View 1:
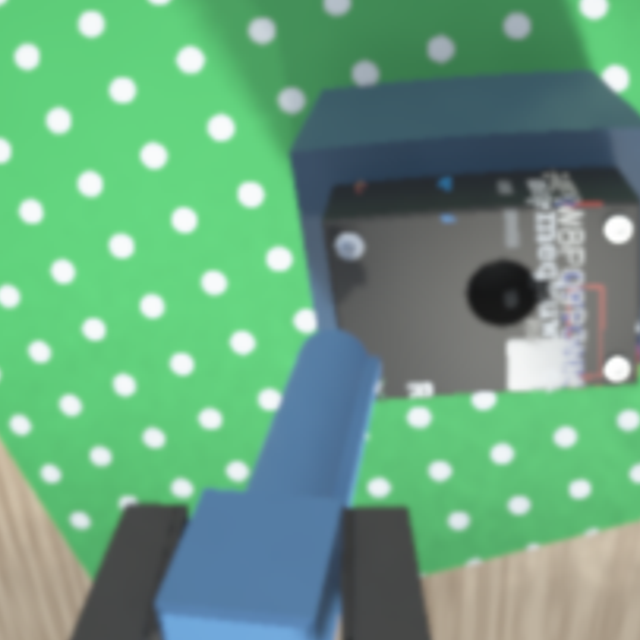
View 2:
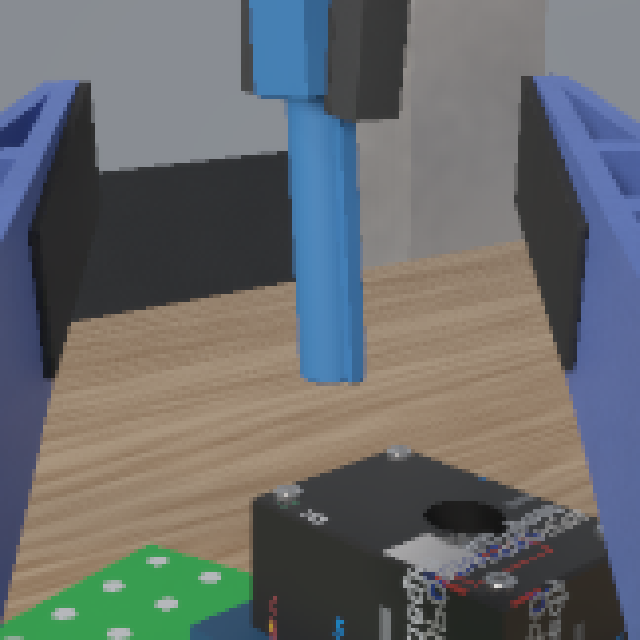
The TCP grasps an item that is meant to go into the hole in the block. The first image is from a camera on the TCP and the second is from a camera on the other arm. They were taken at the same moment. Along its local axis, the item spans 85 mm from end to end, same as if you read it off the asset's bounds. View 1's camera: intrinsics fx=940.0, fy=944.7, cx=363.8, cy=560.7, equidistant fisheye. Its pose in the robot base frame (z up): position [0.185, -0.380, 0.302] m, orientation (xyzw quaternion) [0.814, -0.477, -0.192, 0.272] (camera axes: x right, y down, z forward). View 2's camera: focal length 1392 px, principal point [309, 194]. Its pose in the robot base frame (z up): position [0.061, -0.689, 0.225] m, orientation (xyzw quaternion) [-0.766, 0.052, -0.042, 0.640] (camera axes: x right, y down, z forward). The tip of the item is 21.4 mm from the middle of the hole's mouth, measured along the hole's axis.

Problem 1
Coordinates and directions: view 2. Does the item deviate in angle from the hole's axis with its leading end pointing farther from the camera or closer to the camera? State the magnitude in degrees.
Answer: 3 degrees closer
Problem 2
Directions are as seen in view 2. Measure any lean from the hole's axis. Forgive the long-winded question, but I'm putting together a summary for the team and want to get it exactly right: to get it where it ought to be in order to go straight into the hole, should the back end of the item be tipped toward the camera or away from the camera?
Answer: Toward
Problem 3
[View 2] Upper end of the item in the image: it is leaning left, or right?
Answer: left
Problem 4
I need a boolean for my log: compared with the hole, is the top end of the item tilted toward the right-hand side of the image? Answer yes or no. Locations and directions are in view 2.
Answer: no
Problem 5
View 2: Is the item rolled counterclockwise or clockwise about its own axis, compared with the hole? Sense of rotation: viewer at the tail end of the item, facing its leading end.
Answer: clockwise
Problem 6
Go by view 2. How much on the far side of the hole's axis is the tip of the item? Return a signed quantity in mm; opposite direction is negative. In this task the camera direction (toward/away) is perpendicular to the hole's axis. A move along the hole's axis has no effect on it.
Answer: 22.5
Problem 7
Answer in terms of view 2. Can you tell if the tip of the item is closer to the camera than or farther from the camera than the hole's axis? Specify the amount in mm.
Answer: 22.5 mm farther
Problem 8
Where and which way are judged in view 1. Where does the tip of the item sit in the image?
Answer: [333, 360]
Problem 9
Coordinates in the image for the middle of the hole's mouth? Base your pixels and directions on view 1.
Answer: [502, 293]
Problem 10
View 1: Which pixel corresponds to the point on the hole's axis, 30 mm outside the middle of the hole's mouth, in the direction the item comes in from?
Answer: [514, 355]
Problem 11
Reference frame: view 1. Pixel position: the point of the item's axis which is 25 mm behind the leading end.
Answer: [313, 424]
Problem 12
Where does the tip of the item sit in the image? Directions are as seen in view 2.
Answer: [333, 375]
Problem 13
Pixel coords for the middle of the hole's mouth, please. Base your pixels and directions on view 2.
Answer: [464, 516]
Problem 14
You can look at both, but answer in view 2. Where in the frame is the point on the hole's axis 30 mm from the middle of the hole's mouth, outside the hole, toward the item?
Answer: [466, 370]
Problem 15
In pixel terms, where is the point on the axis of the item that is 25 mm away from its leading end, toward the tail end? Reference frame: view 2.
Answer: [328, 259]
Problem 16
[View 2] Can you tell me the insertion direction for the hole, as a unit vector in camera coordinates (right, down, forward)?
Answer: [0.00, 0.98, 0.18]
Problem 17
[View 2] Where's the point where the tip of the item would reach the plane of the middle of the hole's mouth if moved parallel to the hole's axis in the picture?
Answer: [333, 470]
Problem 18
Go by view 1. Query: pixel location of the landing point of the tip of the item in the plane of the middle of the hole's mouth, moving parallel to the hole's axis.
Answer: [341, 316]
